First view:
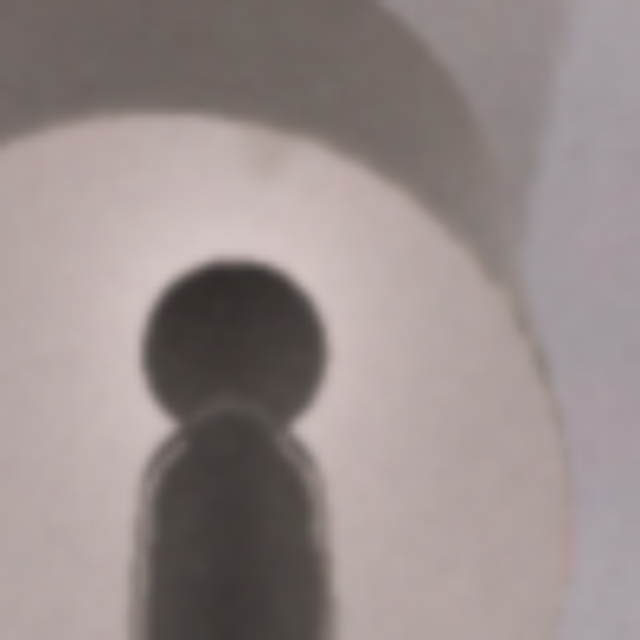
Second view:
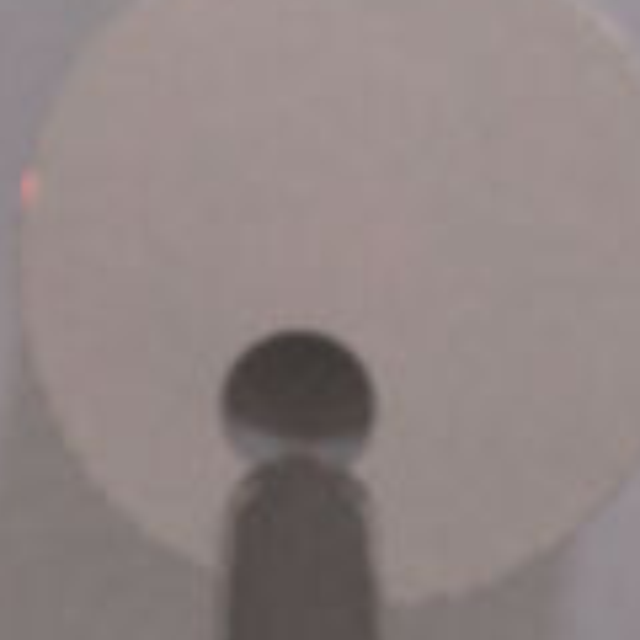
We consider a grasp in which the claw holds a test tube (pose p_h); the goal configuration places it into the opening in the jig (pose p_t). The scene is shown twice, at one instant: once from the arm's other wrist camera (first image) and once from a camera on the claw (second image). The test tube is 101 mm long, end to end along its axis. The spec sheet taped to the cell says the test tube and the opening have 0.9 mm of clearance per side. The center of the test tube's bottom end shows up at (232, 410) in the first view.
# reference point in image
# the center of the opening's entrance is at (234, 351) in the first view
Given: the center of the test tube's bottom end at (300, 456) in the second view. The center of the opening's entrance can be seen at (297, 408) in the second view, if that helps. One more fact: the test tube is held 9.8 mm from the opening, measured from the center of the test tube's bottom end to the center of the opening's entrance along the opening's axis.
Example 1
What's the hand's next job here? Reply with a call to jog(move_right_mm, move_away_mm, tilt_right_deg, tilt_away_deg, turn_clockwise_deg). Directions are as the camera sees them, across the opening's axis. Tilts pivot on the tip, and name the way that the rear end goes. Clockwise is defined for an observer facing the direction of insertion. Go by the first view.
jog(0.2, 0.0, 0, 0, 0)
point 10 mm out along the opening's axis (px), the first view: (234, 412)
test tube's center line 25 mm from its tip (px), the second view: (300, 602)
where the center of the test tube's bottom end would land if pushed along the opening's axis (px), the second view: (300, 408)
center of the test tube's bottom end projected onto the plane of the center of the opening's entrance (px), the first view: (232, 351)
